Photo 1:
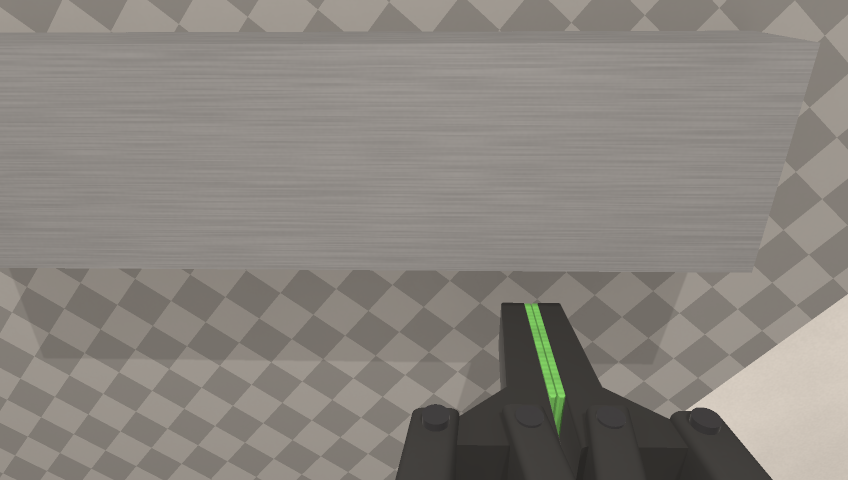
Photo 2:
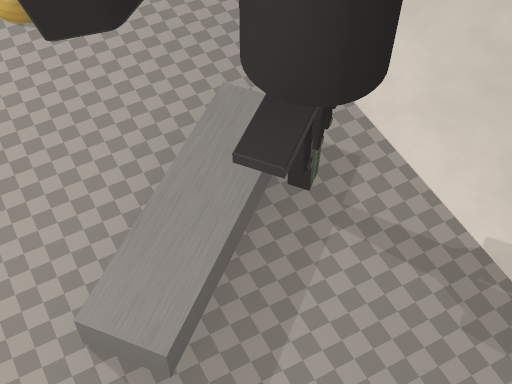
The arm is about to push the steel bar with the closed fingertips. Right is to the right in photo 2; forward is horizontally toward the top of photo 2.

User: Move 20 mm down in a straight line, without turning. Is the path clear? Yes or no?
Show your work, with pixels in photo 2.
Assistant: Path of the gripper's tip: [302, 177] to [300, 201]
Height above the table: 14 mm to -6 mm
After 14 mm, a finger hits the table at [312, 196].
Answer: No
